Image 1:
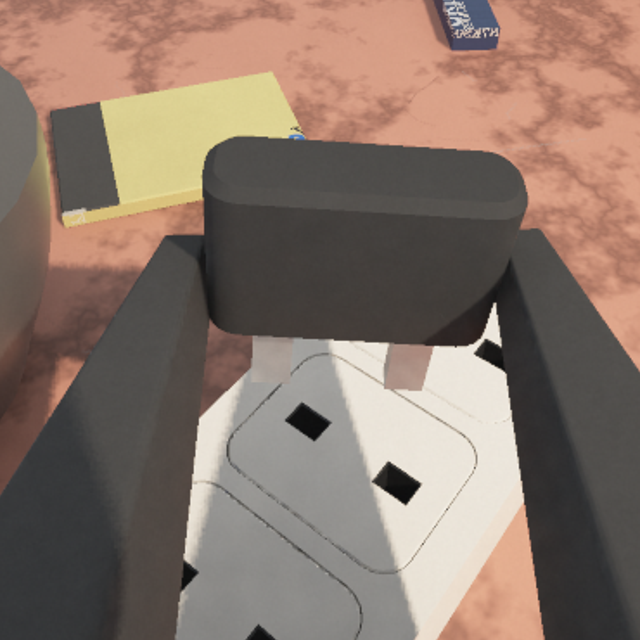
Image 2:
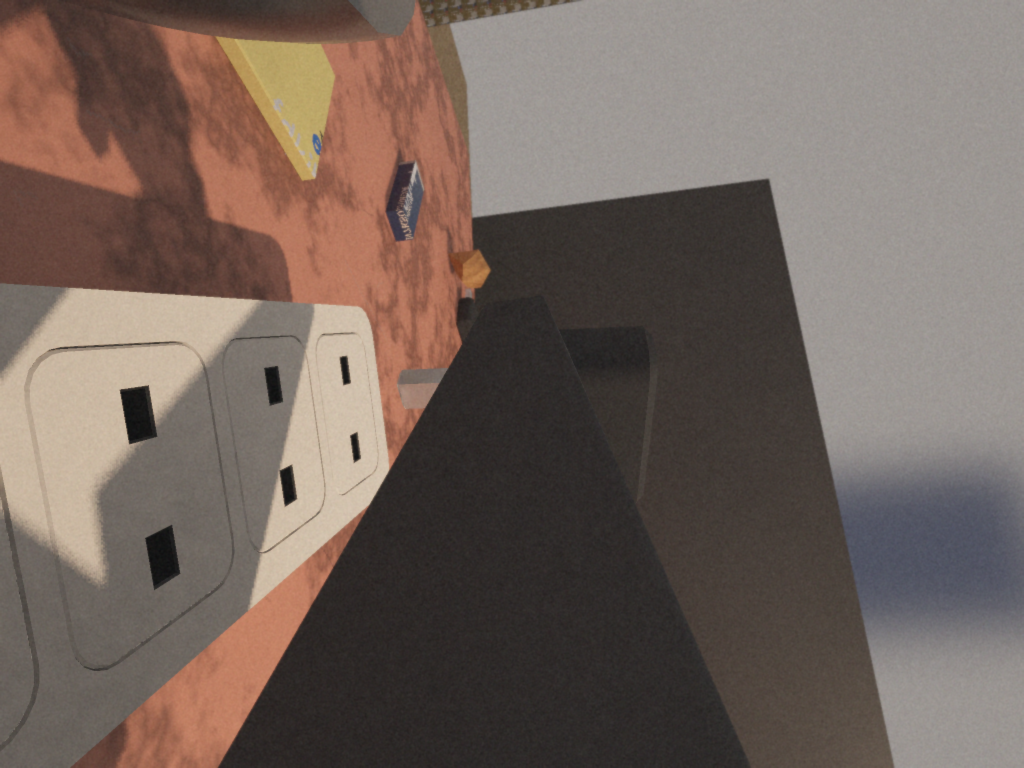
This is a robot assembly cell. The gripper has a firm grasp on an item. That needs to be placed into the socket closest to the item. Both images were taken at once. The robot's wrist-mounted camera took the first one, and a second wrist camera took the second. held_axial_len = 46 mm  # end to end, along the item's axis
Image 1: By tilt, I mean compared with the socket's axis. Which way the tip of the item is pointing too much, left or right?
It points too much to the left.
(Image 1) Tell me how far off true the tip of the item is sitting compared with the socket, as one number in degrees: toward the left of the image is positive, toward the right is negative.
4°
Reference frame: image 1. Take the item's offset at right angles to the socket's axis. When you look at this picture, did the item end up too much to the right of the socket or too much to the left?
left
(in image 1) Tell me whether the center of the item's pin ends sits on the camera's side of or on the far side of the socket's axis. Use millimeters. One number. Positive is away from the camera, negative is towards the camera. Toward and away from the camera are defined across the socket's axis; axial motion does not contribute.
-4.7
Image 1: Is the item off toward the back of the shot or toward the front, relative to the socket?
Toward the front
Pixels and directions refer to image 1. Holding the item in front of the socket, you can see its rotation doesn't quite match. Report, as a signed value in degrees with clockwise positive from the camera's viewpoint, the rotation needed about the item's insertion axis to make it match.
+37 degrees
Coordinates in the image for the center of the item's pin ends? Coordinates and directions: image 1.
[336, 378]
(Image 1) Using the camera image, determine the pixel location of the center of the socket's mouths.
[351, 451]
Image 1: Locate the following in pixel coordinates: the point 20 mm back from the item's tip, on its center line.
[347, 300]
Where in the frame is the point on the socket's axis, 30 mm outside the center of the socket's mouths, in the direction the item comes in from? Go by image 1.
[355, 359]
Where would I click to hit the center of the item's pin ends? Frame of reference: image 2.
[412, 429]
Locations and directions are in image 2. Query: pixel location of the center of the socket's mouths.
[281, 435]
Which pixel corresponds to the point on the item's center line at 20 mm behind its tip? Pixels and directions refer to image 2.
[512, 426]
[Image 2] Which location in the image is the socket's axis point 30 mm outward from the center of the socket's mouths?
[415, 423]
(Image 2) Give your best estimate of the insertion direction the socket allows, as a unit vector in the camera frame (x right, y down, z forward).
[-0.99, 0.09, 0.12]
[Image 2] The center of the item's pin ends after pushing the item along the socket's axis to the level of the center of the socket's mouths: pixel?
[267, 441]
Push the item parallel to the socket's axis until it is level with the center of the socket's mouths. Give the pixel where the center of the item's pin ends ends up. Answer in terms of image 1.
[334, 471]
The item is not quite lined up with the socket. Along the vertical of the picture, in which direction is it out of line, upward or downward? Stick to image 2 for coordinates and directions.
Downward
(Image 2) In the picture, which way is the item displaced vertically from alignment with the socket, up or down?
Down
